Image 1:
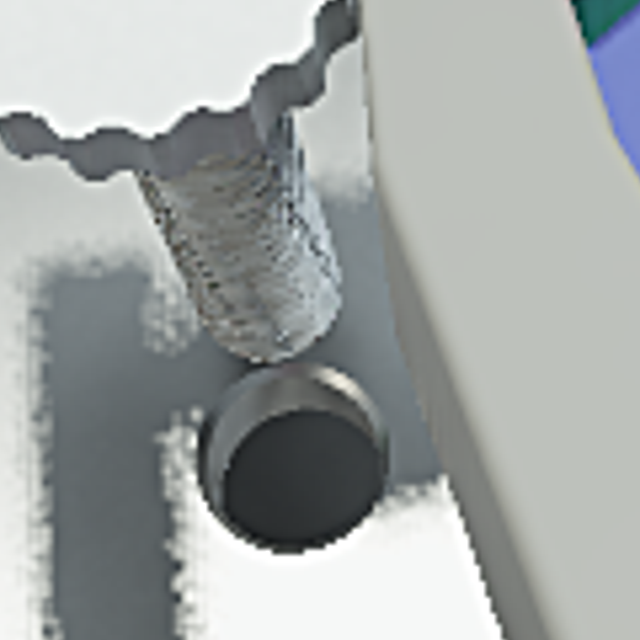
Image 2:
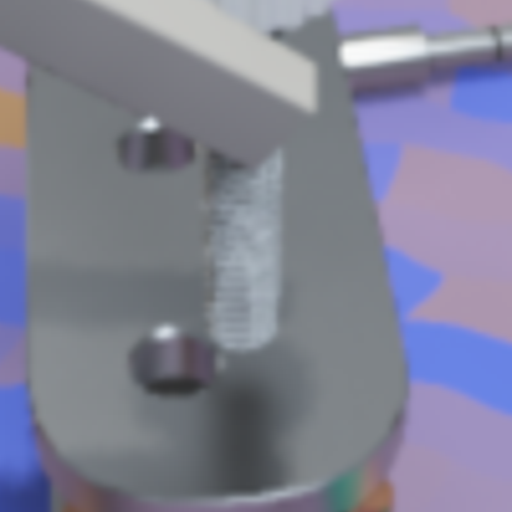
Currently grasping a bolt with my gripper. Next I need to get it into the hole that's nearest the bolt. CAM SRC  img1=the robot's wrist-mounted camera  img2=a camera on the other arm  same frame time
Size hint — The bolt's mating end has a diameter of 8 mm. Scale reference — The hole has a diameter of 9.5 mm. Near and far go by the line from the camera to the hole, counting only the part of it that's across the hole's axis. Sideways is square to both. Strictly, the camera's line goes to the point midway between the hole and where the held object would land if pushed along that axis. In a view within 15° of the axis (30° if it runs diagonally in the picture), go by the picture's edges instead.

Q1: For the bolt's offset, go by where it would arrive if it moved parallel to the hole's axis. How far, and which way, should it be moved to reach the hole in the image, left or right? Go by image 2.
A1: 7.6 mm left
